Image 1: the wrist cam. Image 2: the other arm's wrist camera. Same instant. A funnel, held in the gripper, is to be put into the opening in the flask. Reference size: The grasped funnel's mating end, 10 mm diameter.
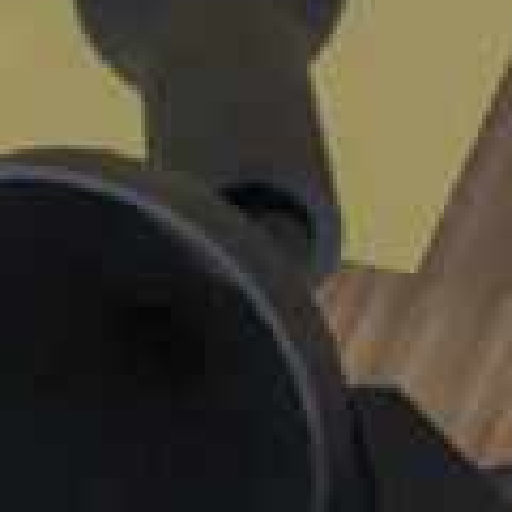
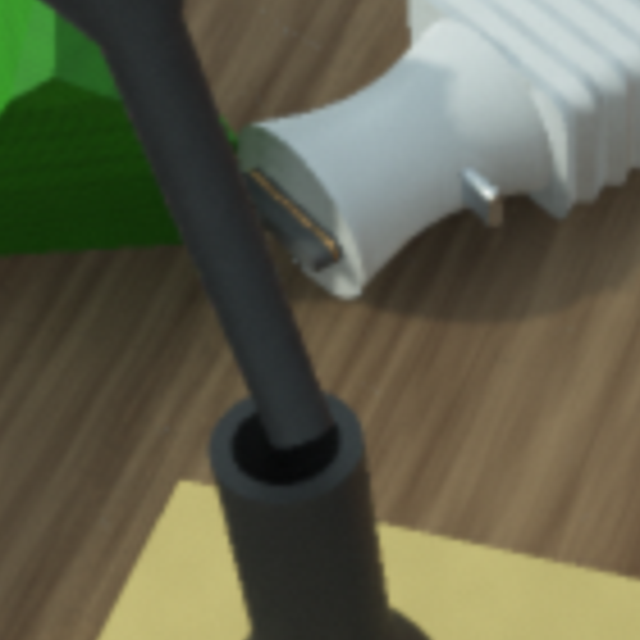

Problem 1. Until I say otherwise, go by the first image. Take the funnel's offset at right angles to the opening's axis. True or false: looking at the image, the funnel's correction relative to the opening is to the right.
False

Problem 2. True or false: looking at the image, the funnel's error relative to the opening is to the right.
True

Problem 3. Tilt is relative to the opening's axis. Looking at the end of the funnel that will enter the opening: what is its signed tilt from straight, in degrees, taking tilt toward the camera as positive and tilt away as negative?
-28°

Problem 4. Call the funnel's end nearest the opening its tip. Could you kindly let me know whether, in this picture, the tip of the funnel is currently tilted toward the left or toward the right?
The tip is tilted toward the right.

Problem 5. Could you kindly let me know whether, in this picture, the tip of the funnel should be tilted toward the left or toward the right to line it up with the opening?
The tip should be tilted toward the left.
